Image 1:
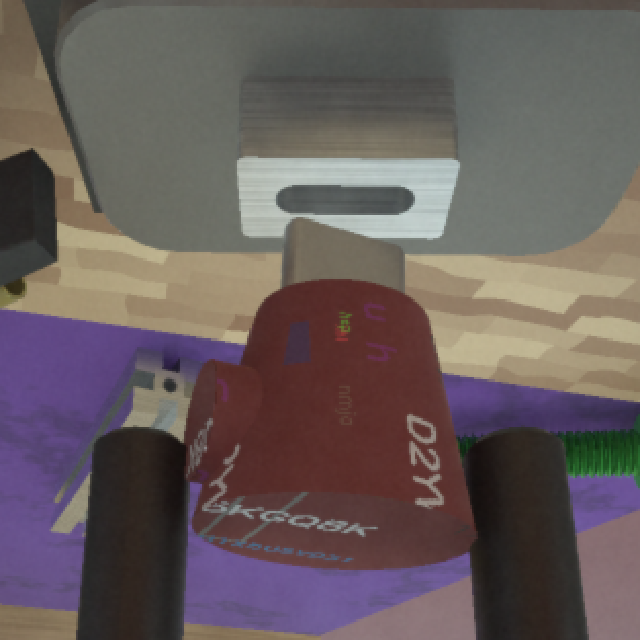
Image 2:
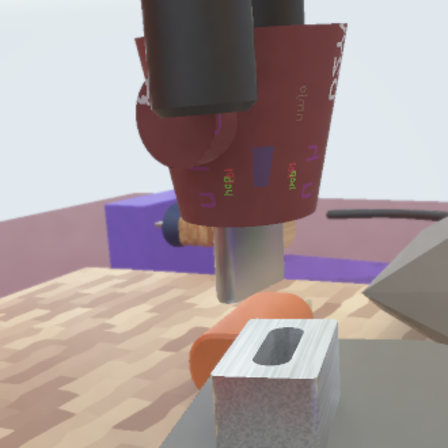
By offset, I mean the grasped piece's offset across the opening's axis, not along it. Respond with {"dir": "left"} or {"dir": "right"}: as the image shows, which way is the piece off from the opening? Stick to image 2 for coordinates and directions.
{"dir": "left"}

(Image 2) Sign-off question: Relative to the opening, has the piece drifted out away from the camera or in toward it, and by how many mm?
Out away from the camera, 1 mm

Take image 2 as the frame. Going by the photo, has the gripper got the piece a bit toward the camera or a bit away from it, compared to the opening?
A bit away from the camera, 1 mm.

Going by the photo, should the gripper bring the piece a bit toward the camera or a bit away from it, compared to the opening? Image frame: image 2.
A bit toward the camera, 1 mm.

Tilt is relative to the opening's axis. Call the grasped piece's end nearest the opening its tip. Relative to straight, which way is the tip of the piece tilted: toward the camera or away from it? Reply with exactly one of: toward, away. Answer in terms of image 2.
away

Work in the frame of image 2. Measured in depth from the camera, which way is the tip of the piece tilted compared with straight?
Away from the camera
